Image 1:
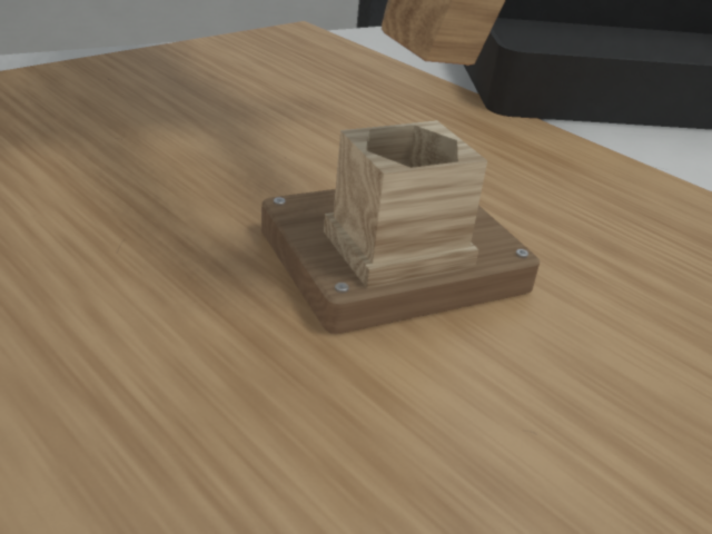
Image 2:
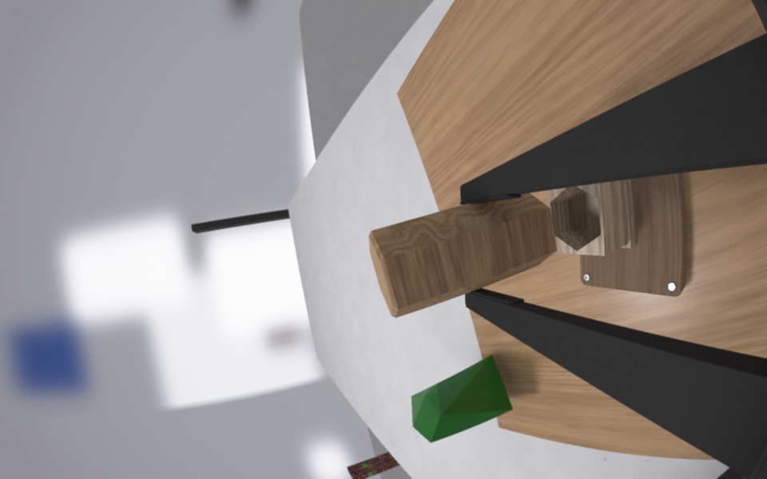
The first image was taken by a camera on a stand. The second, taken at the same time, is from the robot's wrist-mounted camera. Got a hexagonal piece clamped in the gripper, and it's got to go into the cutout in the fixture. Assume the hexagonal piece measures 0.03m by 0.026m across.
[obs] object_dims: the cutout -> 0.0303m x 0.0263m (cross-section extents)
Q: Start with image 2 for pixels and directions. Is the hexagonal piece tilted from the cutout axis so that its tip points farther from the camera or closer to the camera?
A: Closer

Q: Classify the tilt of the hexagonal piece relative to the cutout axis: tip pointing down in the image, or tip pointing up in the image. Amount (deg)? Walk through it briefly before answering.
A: Tip at (533, 226)
50 mm back along its center line: (410, 267)
If it were straight, that would be at (423, 251)
The difference has a component of 14.7 px down in the image
At about 3.3 px/mm, that's 14.7 / 3.3 = 4.5 mm
Its rear end leans asin(4.5 / 50) = 5° that way, so its tip points up in the image
Answer: Up, 5°

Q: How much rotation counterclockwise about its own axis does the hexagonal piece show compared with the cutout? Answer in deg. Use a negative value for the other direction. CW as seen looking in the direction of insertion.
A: 0
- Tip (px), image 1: (427, 37)
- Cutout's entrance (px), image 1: (412, 145)
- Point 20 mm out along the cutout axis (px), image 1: (422, 78)
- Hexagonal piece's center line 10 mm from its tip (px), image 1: (442, 3)
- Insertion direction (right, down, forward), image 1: [-0.09, 0.83, 0.55]
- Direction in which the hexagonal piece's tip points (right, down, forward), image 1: [-0.31, 0.68, 0.66]
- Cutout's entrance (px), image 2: (574, 217)
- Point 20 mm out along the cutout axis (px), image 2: (550, 223)
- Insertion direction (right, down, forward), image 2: [0.90, -0.16, 0.40]
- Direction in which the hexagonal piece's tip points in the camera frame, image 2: [0.95, -0.28, 0.14]
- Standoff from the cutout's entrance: 31.3 mm
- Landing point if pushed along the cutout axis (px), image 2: (574, 217)
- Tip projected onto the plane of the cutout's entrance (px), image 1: (412, 145)
